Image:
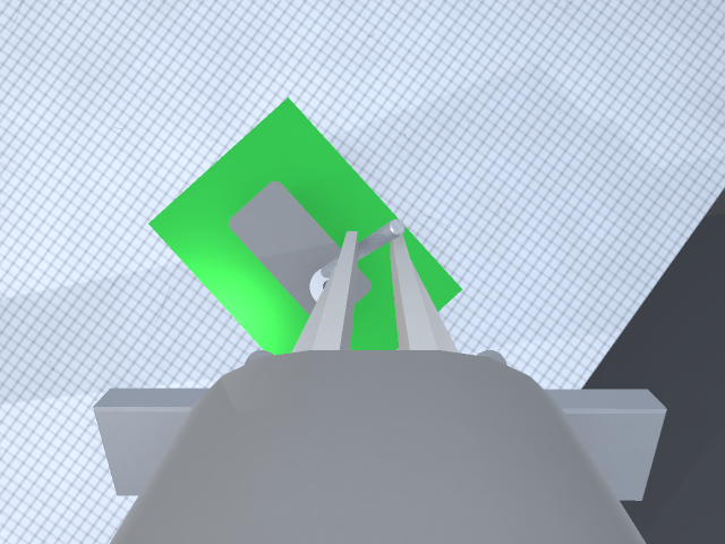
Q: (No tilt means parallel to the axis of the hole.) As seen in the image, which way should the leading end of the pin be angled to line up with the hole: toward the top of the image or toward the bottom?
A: top
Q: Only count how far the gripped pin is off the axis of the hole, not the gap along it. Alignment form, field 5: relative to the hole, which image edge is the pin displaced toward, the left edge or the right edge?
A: Left edge
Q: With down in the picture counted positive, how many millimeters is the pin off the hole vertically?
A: -7.6 mm
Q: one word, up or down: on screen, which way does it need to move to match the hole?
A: down
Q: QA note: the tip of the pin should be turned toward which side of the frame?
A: Right
